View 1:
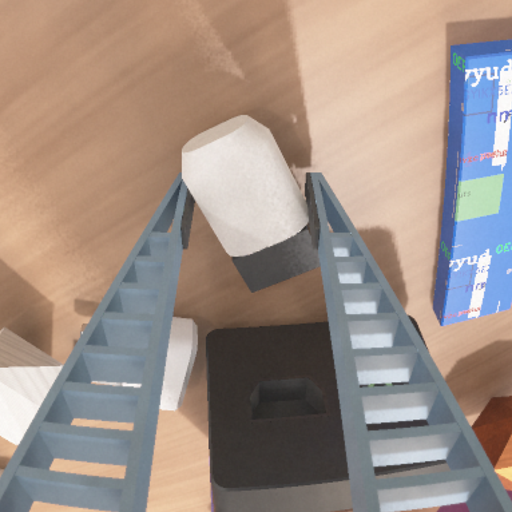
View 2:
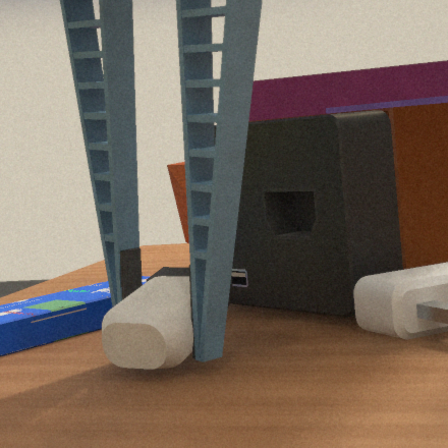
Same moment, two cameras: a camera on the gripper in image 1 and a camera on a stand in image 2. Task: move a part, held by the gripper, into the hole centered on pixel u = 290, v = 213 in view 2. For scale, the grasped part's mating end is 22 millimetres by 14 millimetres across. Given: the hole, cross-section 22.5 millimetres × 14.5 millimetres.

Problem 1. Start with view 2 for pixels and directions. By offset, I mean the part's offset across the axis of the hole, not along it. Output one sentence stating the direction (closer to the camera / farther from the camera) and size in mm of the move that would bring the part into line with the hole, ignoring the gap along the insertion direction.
Move it 3.5 mm closer to the camera.
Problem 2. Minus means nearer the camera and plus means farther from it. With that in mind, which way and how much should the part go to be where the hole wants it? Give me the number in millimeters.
-3.5 mm
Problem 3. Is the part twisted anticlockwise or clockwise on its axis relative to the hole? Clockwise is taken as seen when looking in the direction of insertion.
Clockwise
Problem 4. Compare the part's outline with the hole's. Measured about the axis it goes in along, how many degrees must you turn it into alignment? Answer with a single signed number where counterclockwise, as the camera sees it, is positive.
+5 degrees
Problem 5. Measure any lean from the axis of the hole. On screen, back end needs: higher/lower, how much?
Higher, 13°
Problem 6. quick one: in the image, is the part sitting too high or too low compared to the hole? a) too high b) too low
b
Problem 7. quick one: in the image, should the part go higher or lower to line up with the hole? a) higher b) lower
a
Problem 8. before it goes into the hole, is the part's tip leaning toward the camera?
no
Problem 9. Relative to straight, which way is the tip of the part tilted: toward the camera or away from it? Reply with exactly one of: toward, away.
away
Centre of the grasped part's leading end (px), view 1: [287, 265]
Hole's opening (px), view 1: [286, 397]
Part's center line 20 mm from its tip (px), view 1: [256, 209]
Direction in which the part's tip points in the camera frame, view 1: [0.45, 0.82, 0.35]
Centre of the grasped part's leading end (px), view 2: [199, 289]
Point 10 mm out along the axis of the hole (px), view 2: [267, 217]
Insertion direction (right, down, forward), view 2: [0.78, -0.09, 0.62]
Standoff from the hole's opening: 39.6 mm
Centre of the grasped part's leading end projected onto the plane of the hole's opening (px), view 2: [293, 269]
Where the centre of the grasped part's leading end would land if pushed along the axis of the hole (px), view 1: [281, 354]
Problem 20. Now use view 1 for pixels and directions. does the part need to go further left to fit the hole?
no
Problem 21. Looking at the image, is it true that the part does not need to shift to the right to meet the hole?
No
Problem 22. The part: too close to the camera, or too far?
Too far
